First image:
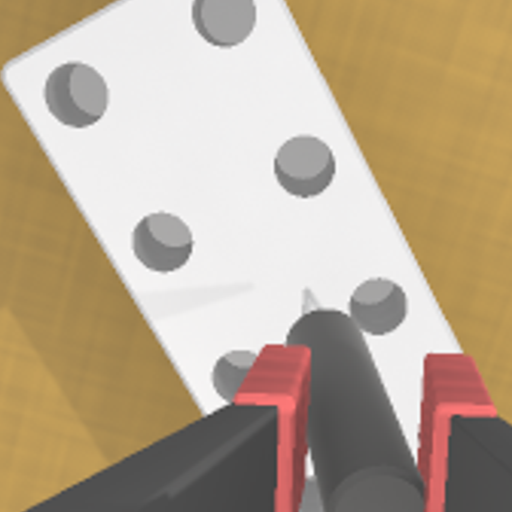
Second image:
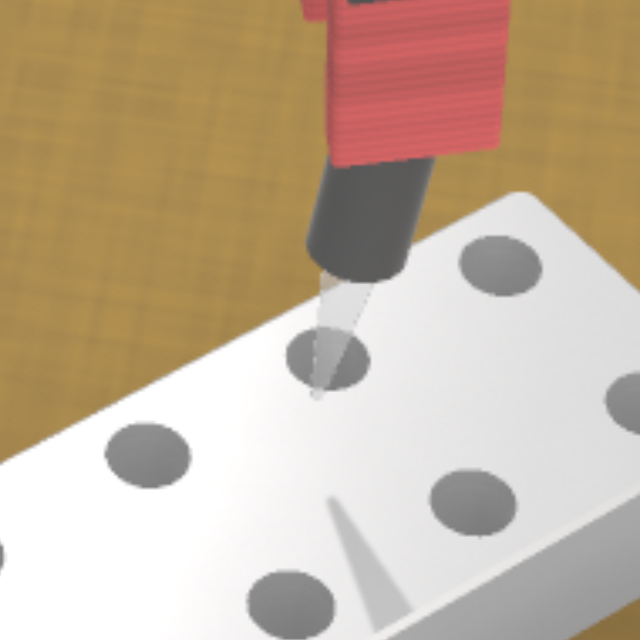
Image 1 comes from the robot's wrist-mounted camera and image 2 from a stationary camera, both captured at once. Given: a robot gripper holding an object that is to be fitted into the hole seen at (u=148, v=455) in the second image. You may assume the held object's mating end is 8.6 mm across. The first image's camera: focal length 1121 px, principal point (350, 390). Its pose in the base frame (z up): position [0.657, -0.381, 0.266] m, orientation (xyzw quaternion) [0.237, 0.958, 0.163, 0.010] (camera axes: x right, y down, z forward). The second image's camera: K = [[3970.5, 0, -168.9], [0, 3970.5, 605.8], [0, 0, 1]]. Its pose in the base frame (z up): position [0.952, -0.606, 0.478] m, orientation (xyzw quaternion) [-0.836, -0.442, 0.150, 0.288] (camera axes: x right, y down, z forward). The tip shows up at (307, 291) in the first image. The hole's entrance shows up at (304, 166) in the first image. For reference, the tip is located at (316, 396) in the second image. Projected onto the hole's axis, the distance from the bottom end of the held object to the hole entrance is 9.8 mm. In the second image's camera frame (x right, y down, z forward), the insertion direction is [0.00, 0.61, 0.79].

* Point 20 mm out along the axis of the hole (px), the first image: (306, 180)
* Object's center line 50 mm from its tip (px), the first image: (340, 395)
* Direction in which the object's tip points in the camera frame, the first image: [-0.15, -0.42, 0.89]
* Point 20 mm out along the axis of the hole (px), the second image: (157, 365)
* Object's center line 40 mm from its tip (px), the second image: (373, 187)
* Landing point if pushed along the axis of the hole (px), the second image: (309, 440)
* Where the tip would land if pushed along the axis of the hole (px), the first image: (306, 281)
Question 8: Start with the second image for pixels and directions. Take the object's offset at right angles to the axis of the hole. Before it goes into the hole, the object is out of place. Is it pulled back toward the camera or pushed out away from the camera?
Pushed out
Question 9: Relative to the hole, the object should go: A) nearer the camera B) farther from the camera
A
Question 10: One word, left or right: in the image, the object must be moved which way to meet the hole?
left
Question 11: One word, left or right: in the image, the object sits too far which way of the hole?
right
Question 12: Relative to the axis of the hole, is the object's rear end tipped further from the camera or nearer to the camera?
Further
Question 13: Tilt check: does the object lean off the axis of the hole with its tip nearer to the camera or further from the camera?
Nearer
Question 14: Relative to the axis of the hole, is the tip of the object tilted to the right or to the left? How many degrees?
Left, 5°
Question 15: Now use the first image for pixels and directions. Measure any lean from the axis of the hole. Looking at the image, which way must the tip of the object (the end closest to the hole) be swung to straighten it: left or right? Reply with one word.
right
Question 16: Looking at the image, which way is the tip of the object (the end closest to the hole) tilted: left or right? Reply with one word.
left
